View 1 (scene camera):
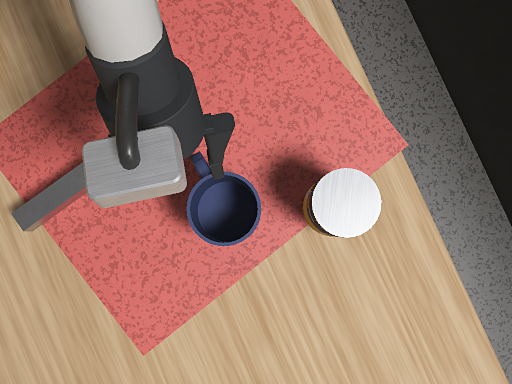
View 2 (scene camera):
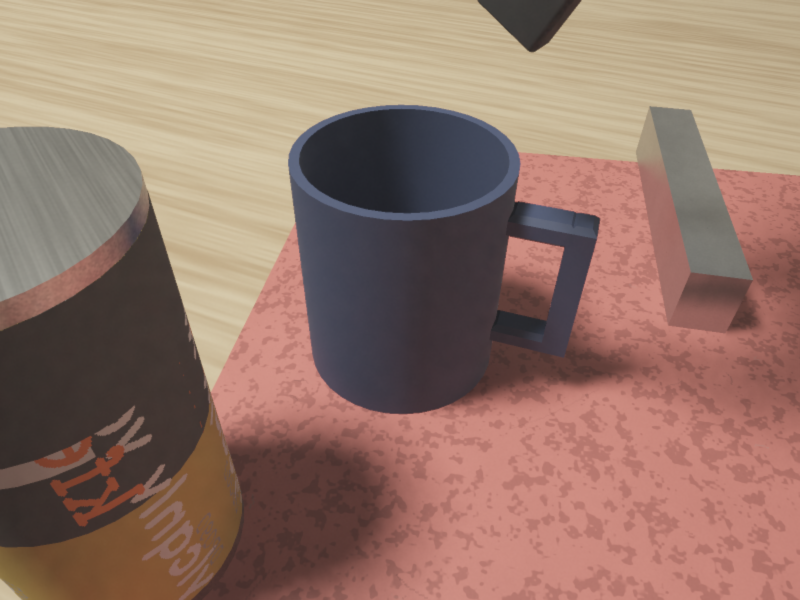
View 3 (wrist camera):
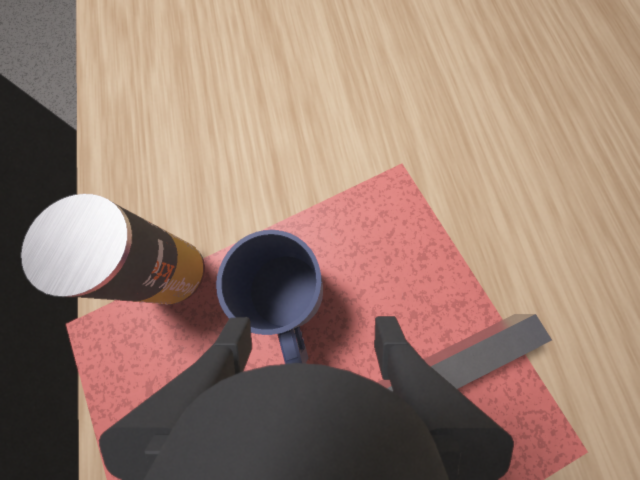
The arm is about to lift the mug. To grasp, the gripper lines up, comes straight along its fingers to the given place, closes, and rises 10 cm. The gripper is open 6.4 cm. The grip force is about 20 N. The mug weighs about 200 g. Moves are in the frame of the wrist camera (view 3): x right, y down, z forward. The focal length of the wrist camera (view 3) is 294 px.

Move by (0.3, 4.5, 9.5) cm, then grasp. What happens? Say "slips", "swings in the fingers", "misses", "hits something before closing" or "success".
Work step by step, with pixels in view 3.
Open fingertips: (281, 351) and (357, 351)
Their height above the table: 3.4 cm
Way in: clear.
The fingers overlap it by 3.3 cm from their tips.
Width at the pads: 1.4 cm
Once gripped, the pads press on it head-on.
Weight: about 200 g
Center of mass: (281, 293)
The pads can hold that.
Answer: success
